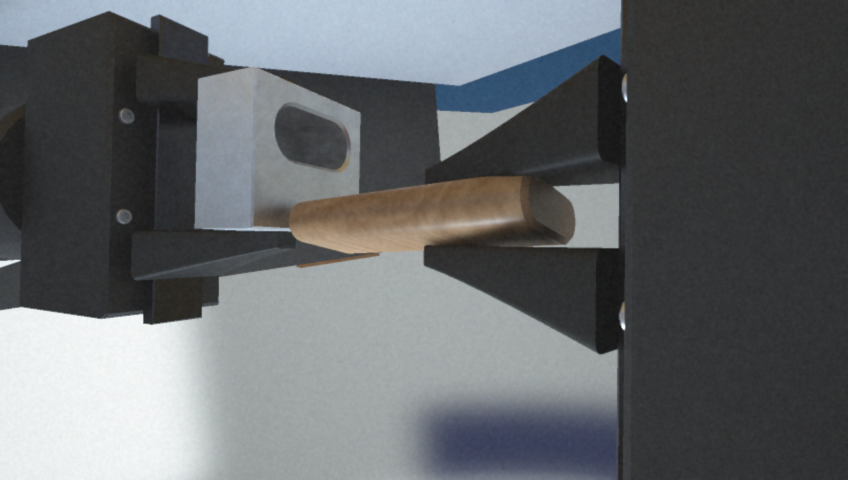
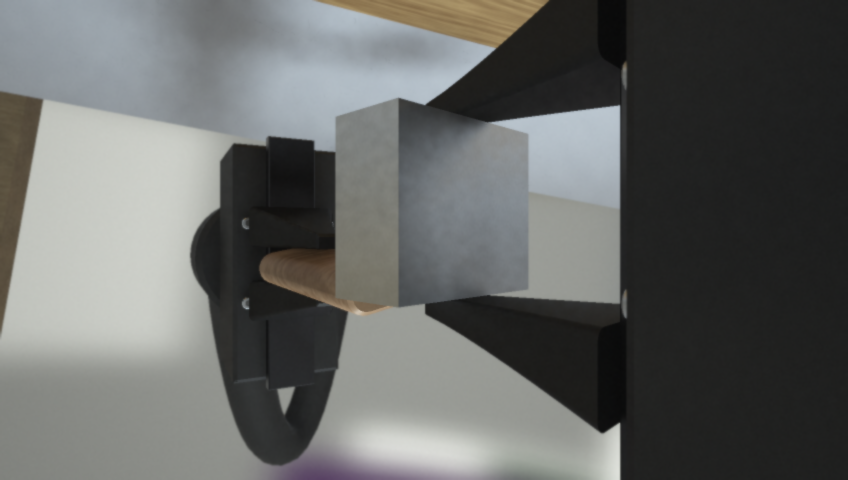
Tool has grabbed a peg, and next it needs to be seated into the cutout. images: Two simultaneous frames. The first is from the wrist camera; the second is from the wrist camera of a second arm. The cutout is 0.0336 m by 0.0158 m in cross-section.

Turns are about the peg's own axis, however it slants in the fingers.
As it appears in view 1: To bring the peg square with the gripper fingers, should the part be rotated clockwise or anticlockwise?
anticlockwise
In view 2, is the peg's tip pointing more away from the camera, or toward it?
toward
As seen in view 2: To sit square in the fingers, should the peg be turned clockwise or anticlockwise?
clockwise
